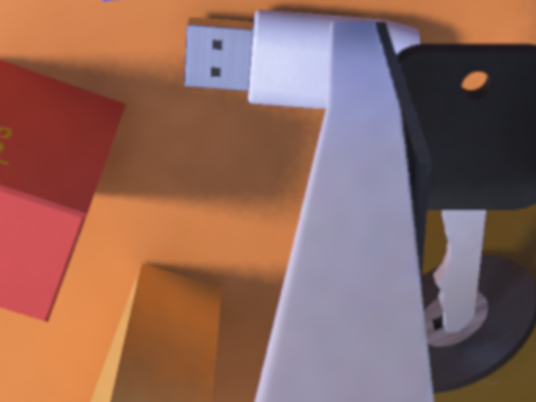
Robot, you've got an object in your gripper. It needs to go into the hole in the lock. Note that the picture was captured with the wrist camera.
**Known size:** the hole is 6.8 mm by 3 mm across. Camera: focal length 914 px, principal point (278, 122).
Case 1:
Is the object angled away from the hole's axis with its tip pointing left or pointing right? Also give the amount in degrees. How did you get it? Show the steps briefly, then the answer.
Tip at (450, 327)
30 mm back along its center line: (467, 156)
If it were straight, that would be at (361, 182)
The difference has a component of 103.1 px right
At about 7.0 px/mm, that's 103.1 / 7.0 = 14.7 mm
Its tail end leans asin(14.7 / 30) = 29° that way, so its tip points left
=> 29° left
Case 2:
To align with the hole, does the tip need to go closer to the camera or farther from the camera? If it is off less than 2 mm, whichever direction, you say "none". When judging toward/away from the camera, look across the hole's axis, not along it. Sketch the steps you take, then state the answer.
Tip at (450, 327), hole at (452, 317)
Gap along the axis ≈ 2.3 mm
Pushed straight in, it lands at (456, 337)
Its miss has a component of 19.4 px closer to the camera
Scale that way ≈ 4.06 px/mm
Offset = 19.4 / 4.06 = 4.8 mm
=> farther
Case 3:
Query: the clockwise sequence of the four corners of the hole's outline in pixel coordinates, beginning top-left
(431, 320), (469, 303), (473, 314), (434, 331)
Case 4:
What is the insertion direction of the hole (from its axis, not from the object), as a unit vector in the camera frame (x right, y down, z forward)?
[0.50, 0.78, 0.38]
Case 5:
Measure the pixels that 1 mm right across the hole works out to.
6.2
